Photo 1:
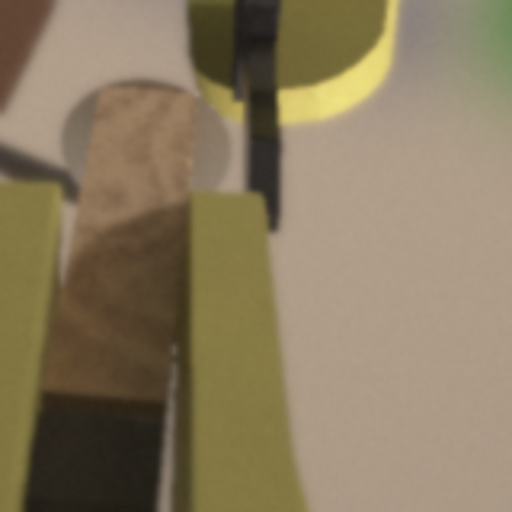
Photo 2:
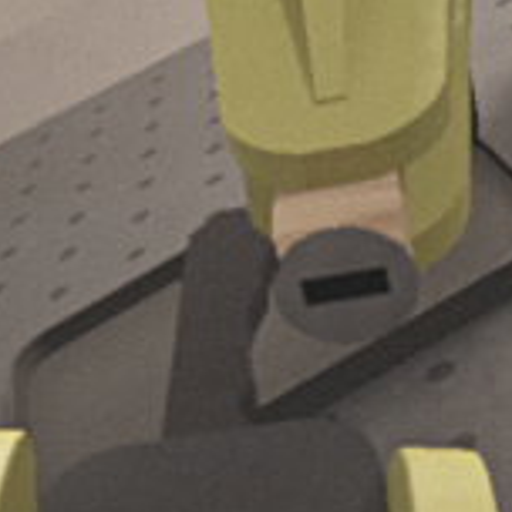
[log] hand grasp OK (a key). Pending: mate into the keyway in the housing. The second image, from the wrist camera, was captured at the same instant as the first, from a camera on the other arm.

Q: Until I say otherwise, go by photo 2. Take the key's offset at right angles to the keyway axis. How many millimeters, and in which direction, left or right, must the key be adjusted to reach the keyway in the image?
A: 9.7 mm, right
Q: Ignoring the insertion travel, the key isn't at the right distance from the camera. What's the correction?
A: Move it farther from the camera.
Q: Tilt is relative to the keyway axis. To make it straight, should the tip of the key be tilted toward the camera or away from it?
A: The tip should be tilted 2° away from the camera.
